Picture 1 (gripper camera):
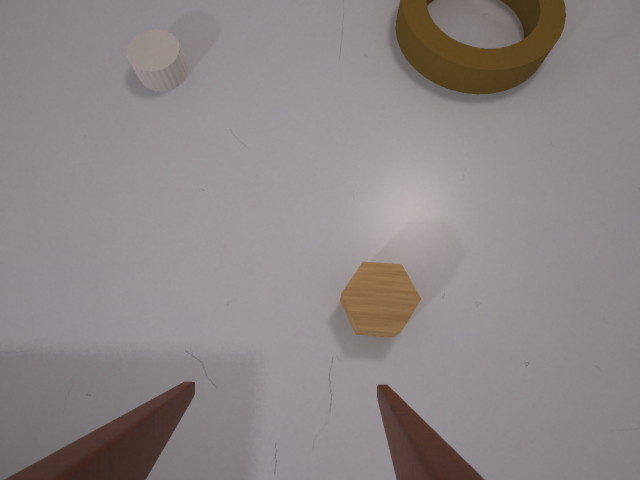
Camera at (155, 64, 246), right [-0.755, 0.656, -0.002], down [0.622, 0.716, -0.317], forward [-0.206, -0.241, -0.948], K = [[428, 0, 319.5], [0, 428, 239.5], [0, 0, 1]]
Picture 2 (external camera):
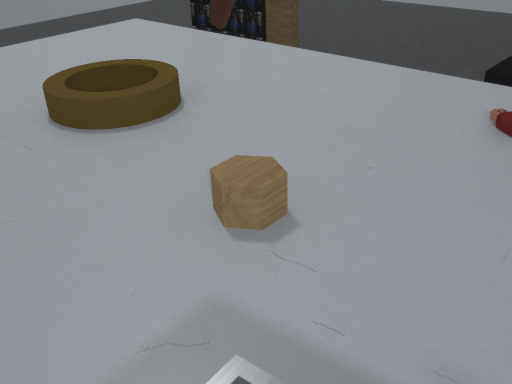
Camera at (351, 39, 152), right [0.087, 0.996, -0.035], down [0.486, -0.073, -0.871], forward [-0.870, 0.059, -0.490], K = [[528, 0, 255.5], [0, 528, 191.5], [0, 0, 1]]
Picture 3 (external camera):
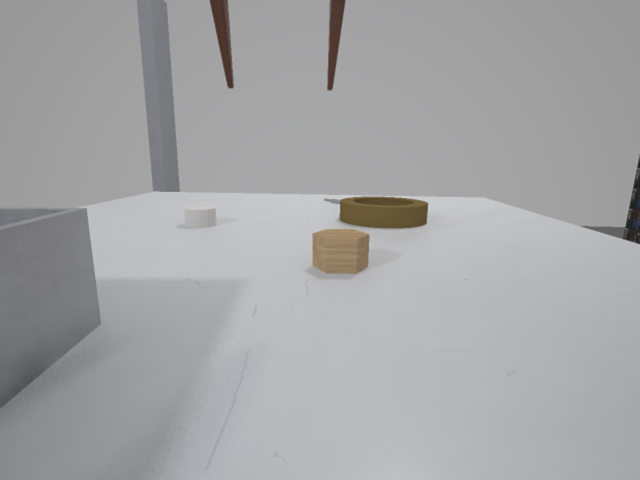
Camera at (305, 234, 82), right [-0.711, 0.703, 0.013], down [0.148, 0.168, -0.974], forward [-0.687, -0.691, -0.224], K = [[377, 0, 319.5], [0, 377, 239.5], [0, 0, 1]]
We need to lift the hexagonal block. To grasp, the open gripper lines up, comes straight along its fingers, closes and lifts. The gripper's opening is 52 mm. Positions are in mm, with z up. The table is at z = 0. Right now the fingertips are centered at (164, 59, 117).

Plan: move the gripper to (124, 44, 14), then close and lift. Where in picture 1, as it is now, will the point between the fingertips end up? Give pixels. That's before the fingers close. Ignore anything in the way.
(339, 312)

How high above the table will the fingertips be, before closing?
14 mm

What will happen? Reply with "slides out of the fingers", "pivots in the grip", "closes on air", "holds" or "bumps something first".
bumps something first

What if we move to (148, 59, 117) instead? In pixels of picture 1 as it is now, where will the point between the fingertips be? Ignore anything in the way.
(327, 352)

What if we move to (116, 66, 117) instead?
(422, 300)

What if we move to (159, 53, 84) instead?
(293, 364)

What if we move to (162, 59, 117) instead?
(291, 384)

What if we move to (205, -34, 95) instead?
(41, 262)

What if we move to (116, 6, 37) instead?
(304, 239)
